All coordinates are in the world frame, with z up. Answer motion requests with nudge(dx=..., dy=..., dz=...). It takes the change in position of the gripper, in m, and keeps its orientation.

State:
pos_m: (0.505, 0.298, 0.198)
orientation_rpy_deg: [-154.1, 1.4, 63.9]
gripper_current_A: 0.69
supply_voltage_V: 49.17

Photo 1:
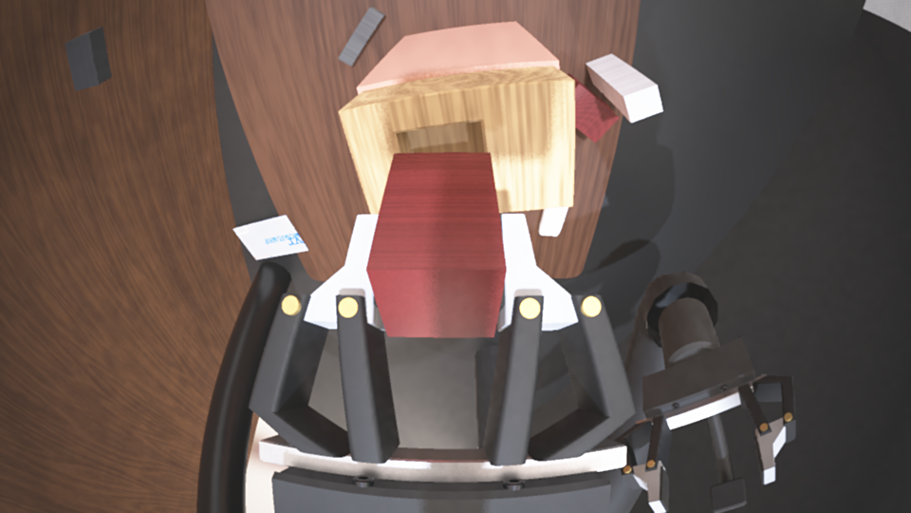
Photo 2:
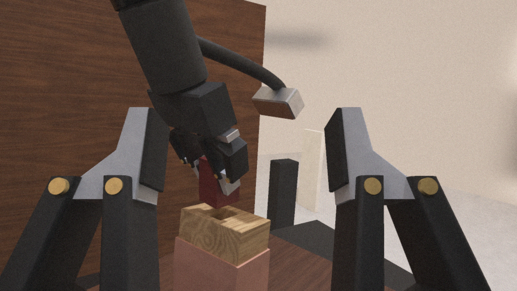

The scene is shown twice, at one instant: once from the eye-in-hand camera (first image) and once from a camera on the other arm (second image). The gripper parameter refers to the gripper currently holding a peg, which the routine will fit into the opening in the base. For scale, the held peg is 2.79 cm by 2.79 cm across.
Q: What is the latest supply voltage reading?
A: 49.17 V
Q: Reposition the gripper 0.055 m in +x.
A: nudge(dx=0.055, dy=0.000, dz=0.000)
